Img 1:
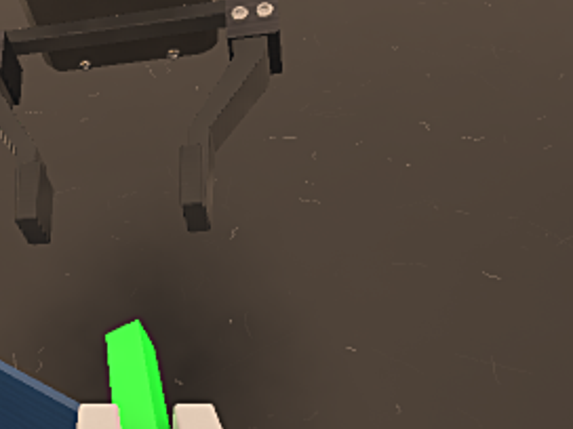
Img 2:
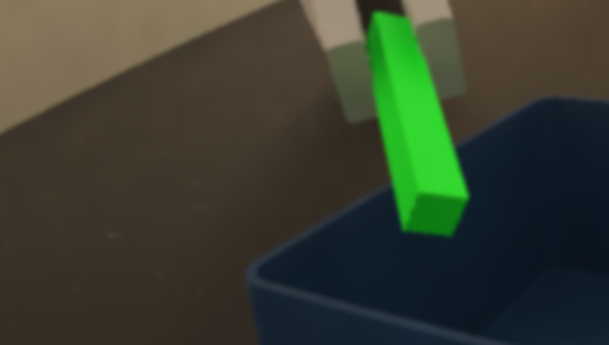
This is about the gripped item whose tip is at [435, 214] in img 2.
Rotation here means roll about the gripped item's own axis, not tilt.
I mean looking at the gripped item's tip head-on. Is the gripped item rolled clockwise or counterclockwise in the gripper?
Clockwise
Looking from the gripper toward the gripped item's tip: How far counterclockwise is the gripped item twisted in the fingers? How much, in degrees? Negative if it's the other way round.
29
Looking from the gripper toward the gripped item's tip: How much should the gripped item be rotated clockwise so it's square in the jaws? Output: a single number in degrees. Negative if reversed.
29
